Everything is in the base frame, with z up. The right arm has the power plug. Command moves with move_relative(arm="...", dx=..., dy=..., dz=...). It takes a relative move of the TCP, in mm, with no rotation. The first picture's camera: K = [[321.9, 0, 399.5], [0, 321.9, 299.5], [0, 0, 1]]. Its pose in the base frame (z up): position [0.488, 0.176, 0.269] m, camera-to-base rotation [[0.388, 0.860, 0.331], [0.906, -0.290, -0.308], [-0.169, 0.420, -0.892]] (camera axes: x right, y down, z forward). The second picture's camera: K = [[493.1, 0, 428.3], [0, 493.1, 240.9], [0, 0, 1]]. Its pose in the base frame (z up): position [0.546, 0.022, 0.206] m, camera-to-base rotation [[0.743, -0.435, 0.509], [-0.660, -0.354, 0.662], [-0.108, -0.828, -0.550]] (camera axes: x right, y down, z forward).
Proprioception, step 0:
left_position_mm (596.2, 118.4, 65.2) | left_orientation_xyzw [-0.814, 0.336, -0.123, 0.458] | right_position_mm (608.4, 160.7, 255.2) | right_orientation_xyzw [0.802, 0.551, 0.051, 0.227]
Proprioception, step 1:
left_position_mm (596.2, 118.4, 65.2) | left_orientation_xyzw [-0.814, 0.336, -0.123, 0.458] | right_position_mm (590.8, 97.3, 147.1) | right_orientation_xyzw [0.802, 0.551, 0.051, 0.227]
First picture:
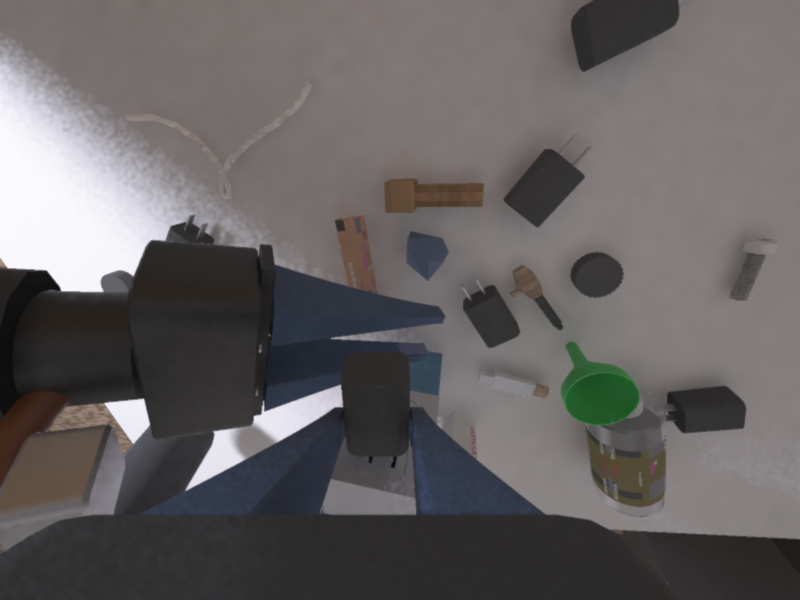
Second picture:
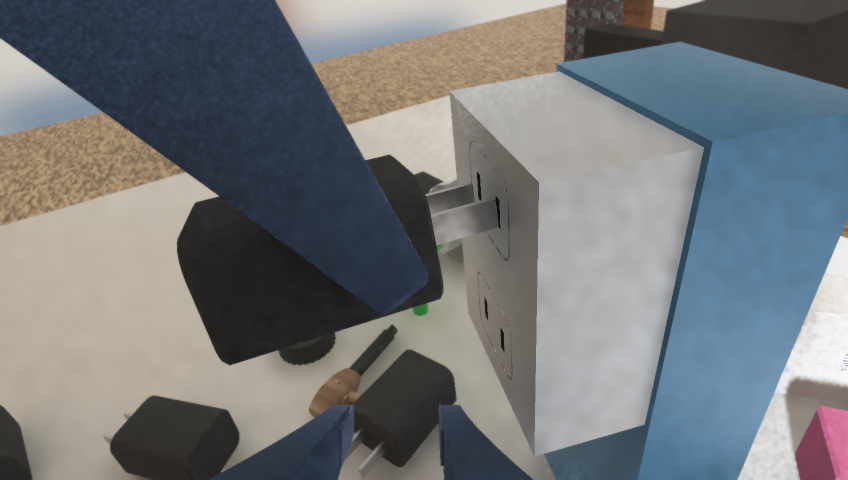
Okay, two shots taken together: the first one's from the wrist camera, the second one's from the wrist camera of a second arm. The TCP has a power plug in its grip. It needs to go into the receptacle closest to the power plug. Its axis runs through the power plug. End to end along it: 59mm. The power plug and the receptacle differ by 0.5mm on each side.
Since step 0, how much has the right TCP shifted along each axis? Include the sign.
(-17.6, -63.4, -108.1)
